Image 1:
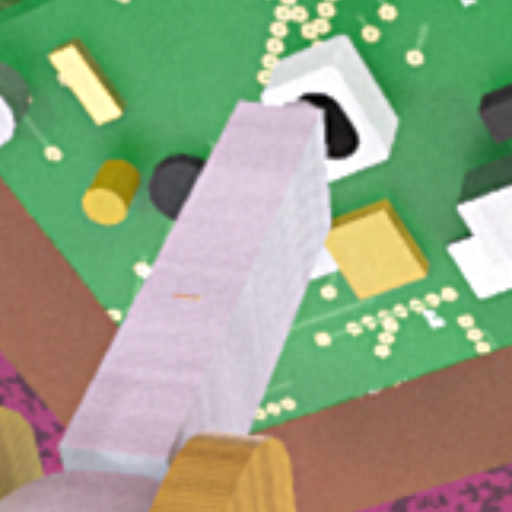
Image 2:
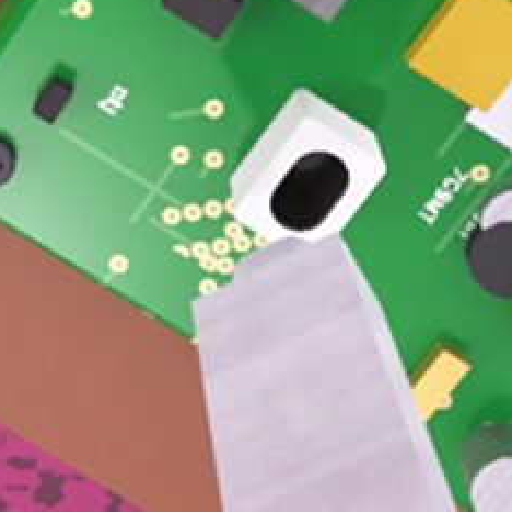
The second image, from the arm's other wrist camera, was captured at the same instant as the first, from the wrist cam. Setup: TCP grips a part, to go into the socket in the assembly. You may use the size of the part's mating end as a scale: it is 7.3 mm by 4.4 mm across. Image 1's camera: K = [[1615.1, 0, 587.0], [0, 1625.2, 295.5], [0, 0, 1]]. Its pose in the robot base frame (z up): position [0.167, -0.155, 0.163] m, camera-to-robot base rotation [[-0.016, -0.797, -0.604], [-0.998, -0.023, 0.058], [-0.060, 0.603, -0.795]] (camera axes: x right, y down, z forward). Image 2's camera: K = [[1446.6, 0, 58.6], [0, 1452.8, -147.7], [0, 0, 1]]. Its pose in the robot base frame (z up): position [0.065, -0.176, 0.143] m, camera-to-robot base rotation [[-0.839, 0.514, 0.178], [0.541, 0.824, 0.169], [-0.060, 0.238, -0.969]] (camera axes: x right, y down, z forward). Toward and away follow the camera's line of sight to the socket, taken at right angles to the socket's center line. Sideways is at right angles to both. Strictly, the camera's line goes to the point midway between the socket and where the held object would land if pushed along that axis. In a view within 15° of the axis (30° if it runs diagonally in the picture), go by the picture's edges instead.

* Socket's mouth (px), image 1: [325, 126]
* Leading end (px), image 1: [301, 131]
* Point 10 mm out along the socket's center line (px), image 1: [305, 182]
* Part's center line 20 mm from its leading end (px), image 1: [240, 264]
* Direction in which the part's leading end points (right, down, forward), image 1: [0.12, -0.63, 0.77]
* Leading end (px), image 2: [275, 265]
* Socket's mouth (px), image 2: [309, 191]
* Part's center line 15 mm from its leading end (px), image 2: [305, 380]
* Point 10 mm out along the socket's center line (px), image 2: [323, 250]
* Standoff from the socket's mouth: 8.0 mm
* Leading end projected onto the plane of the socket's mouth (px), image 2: [267, 217]
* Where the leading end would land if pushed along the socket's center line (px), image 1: [318, 87]
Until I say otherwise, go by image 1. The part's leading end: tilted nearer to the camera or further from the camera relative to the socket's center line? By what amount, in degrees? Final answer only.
3° nearer
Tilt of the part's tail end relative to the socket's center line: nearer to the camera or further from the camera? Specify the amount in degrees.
3° further
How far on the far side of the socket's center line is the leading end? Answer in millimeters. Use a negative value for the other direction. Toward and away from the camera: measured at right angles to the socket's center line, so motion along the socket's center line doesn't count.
-3.8
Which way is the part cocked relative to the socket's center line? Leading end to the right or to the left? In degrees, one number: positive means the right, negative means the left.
+2
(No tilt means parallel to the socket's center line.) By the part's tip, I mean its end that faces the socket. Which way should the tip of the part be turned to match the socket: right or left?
Left
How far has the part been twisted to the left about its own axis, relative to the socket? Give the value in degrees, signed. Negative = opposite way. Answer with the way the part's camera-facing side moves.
-28
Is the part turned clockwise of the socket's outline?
Yes.
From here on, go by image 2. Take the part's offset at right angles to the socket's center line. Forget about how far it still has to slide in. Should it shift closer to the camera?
Yes
